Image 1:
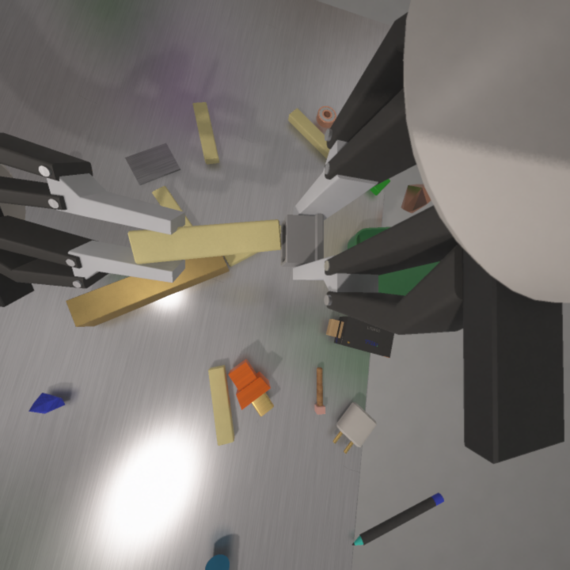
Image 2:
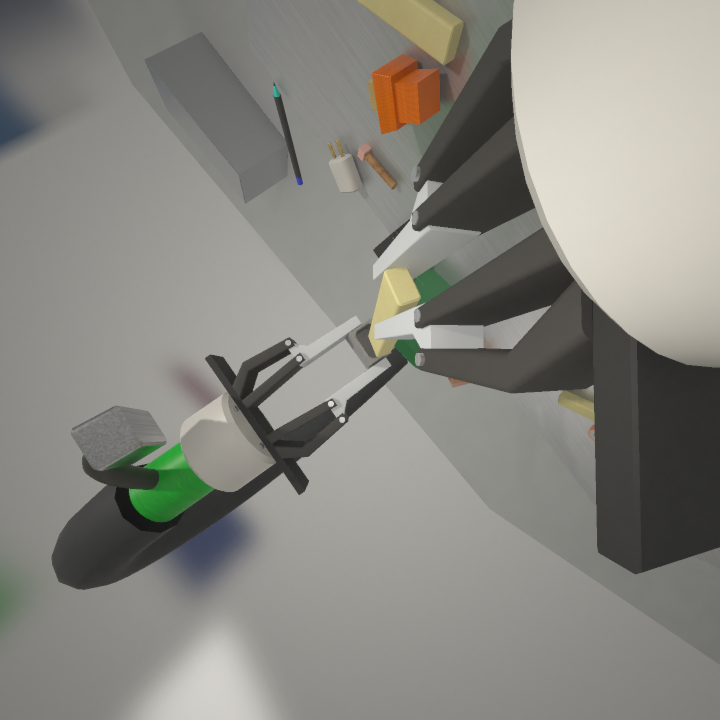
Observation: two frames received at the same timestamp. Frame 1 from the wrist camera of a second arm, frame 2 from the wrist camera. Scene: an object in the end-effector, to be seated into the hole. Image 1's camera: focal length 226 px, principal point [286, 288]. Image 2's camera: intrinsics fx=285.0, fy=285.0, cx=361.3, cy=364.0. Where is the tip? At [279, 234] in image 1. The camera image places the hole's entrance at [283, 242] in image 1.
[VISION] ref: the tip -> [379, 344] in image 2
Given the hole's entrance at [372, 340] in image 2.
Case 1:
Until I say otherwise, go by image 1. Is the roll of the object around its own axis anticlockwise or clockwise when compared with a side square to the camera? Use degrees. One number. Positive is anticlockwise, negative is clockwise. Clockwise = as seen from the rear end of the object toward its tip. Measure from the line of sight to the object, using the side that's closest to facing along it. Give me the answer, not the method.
-2.0
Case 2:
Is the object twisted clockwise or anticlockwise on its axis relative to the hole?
Clockwise
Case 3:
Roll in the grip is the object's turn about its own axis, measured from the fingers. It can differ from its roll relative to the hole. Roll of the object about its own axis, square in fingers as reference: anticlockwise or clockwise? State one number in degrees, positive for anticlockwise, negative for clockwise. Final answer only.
18.7
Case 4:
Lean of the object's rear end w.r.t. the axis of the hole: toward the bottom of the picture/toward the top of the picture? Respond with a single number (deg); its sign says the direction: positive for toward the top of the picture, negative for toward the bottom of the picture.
-7.8
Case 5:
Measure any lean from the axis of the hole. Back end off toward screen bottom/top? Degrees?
Toward screen bottom, 7.8°
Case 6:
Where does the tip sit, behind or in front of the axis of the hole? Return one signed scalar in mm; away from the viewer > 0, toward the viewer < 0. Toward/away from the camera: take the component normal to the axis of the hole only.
3.6
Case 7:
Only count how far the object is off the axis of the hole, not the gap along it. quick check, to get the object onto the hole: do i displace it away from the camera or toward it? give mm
toward the camera, 3.6 mm
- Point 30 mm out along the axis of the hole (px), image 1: [236, 240]
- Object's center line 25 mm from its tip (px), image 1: [241, 238]
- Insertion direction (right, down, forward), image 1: [0.98, 0.01, 0.19]
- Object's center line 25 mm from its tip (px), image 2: [383, 332]
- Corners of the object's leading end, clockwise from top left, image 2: [368, 335], [381, 331], [389, 352], [377, 356]
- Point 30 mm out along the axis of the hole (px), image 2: [379, 331]
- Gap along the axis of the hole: 2.4 mm
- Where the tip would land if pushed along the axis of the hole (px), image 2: [378, 344]
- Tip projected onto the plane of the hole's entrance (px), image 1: [282, 234]
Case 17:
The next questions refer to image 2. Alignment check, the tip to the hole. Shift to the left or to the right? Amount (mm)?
5.1 mm left
